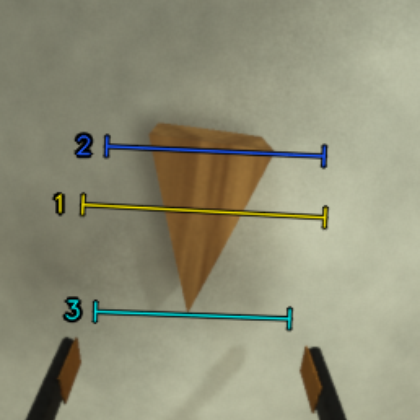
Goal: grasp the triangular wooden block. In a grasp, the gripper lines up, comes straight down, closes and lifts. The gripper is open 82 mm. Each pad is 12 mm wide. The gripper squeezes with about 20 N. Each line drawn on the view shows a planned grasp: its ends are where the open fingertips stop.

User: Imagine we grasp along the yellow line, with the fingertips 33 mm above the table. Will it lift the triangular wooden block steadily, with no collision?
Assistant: No.
